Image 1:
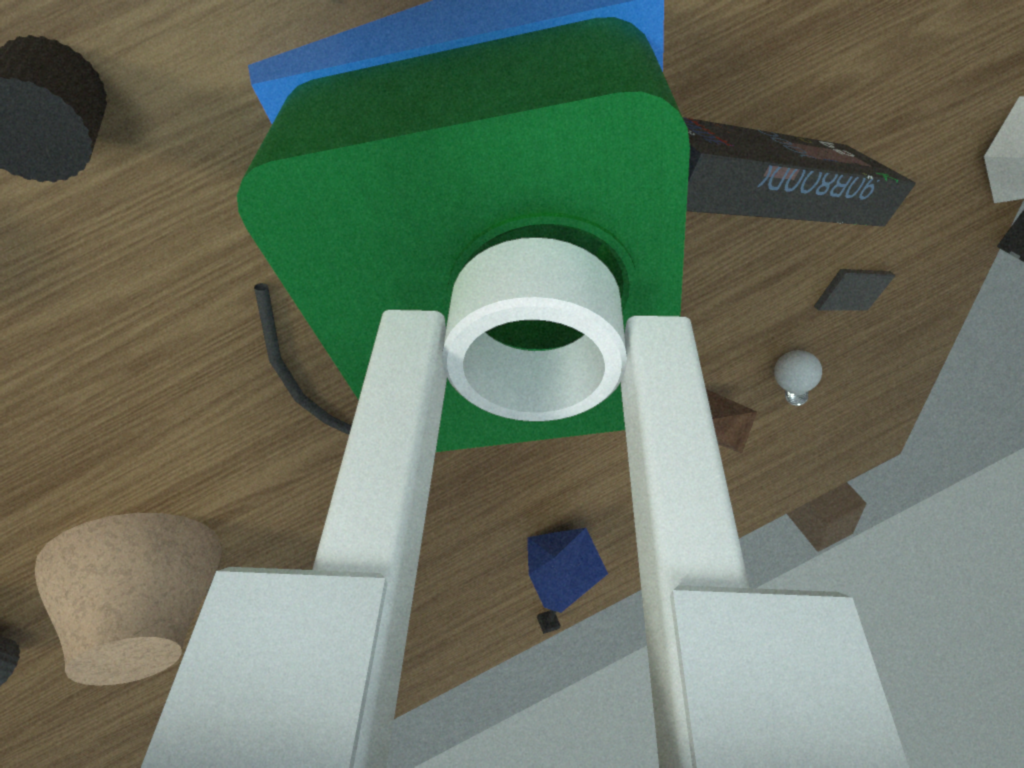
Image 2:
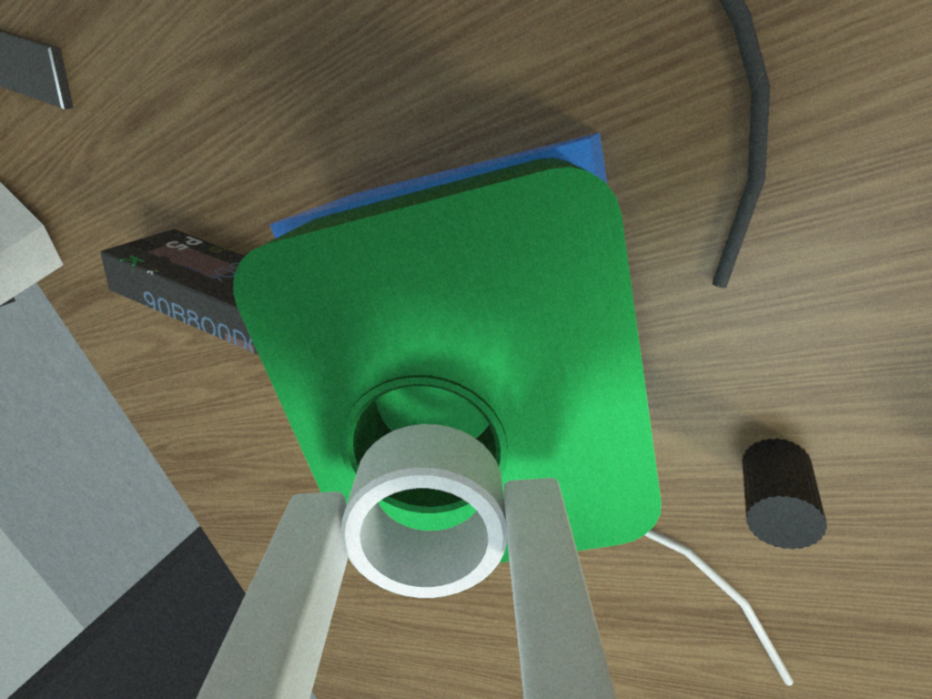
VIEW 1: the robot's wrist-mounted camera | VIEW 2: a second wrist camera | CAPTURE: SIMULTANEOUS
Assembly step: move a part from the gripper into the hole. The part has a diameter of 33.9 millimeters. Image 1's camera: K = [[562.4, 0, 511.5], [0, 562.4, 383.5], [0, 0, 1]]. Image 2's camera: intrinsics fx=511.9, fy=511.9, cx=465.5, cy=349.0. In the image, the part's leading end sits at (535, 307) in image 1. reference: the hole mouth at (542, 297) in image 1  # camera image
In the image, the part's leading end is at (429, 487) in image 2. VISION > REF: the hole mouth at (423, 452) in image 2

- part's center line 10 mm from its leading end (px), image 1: (534, 343)
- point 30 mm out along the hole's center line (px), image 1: (549, 407)
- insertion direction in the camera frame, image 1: [-0.01, -0.77, 0.64]
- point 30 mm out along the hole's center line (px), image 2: (402, 544)
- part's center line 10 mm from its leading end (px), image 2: (426, 516)
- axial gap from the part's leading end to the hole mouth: 7.7 mm
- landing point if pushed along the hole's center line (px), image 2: (433, 466)
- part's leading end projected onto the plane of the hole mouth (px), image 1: (533, 282)

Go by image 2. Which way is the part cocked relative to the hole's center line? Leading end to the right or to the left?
left

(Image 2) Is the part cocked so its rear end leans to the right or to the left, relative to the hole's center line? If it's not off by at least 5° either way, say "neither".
neither

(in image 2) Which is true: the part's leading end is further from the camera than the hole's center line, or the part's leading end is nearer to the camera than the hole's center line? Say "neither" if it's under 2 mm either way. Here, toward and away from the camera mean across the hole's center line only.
further

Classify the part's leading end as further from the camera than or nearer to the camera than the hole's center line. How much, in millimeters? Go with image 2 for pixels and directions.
3.6 mm further

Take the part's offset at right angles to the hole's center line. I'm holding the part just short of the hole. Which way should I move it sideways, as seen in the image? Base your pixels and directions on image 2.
Left.

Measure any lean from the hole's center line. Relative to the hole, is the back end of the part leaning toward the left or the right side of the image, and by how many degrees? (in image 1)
Toward the left side, 3 degrees
